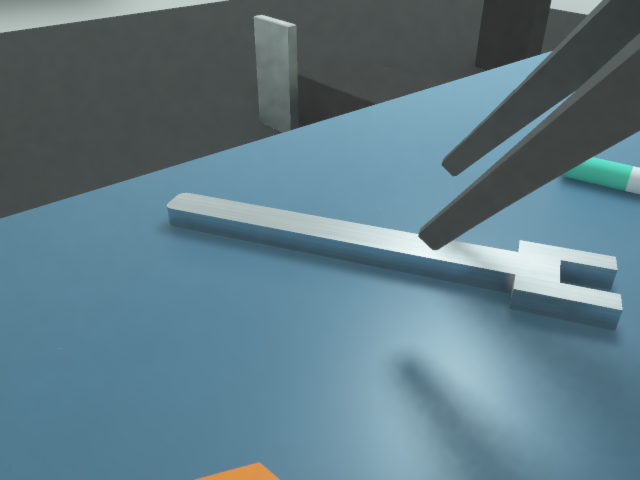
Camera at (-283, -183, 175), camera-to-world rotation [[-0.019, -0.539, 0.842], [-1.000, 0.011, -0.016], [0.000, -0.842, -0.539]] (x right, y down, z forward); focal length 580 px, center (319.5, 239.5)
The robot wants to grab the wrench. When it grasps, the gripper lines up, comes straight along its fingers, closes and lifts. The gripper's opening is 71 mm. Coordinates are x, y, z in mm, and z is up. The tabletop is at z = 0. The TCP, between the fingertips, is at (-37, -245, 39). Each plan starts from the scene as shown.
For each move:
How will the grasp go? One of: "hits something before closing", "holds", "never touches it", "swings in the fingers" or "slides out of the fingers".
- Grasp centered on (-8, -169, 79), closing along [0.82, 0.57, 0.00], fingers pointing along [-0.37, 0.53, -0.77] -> never touches it
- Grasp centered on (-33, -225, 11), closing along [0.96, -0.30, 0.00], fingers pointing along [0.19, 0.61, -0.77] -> holds
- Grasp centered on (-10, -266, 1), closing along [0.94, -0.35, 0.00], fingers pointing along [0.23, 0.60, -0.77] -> hits something before closing
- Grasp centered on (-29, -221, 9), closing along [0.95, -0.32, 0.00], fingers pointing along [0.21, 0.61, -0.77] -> holds
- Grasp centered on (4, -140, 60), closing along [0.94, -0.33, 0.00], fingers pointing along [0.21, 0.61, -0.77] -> never touches it
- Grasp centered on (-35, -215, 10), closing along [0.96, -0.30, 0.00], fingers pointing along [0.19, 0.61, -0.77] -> holds
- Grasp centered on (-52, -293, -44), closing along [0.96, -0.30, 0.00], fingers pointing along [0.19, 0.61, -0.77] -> hits something before closing
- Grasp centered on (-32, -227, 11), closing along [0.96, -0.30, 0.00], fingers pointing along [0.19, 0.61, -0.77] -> holds
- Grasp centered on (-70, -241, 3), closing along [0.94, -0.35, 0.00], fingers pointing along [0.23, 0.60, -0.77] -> hits something before closing
